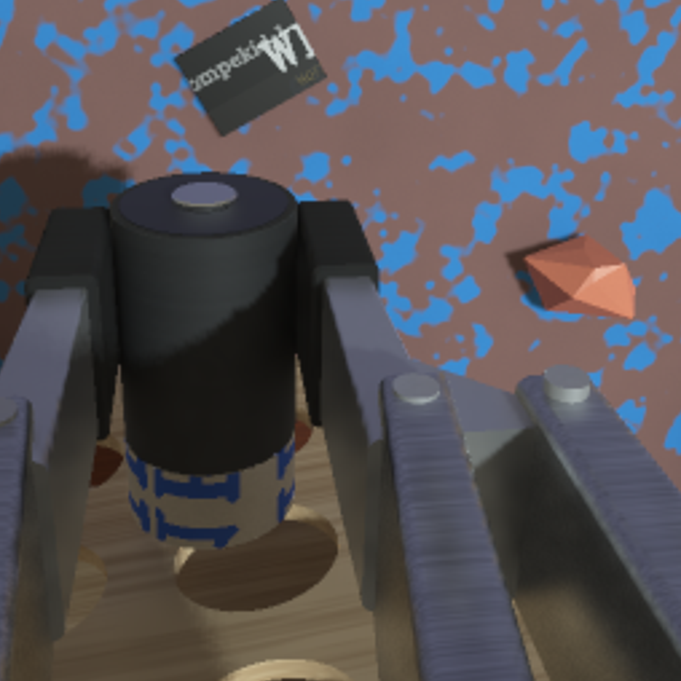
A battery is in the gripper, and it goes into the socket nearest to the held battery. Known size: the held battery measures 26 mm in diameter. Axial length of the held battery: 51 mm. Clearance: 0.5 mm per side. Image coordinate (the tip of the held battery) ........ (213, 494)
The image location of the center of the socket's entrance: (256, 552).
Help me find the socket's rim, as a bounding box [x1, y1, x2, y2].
[173, 502, 338, 611]

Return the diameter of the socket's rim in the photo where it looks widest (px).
168 px

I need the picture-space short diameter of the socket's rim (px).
104 px

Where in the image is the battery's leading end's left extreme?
(129, 504)

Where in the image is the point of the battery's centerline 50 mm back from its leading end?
(204, 201)

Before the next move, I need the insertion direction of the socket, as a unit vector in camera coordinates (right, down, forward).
[0.11, 0.95, 0.31]

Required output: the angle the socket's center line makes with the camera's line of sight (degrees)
53°

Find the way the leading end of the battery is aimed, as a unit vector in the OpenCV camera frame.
[-0.03, 0.93, 0.37]

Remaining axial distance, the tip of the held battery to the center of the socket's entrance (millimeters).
12.1 mm

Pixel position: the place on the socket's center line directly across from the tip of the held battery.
(245, 489)

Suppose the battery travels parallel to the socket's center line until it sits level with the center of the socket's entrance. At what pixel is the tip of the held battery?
(224, 557)

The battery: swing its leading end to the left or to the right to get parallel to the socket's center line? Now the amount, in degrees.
Right, 7°

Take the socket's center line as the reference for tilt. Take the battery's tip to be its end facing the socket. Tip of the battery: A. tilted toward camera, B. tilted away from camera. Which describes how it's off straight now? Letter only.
B
